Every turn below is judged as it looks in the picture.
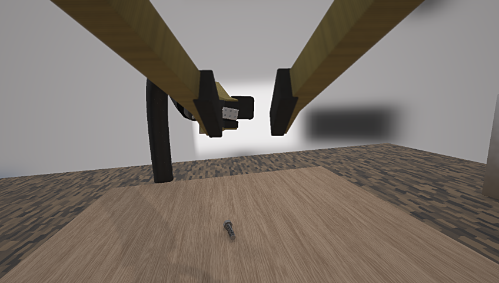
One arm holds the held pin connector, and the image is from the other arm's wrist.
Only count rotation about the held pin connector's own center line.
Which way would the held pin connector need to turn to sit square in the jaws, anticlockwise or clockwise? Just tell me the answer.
Anticlockwise

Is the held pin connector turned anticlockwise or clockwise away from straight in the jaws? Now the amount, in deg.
8° clockwise
